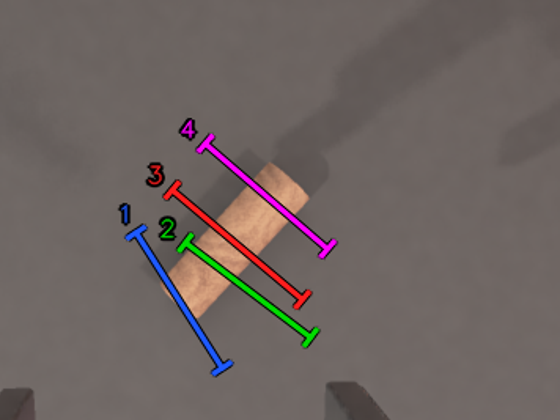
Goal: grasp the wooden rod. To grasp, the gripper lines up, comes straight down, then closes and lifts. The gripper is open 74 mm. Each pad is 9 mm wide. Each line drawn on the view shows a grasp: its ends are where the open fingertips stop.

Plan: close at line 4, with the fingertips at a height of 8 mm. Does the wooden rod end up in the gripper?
Yes
